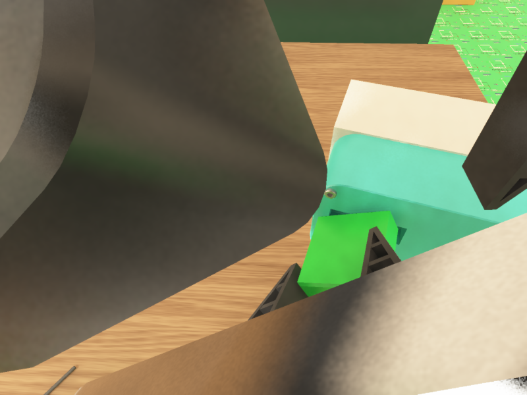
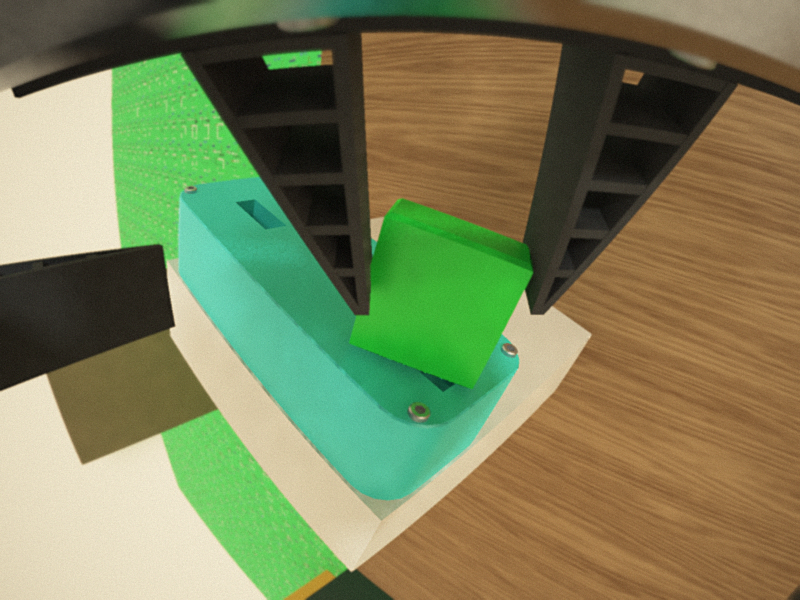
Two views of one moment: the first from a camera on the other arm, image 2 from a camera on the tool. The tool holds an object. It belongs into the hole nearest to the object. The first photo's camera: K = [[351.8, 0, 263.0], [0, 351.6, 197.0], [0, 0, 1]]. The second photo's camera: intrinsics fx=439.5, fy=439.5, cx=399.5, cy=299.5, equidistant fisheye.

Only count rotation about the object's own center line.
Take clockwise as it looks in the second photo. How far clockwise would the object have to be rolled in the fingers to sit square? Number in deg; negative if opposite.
-13.6

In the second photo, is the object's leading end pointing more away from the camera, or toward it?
away
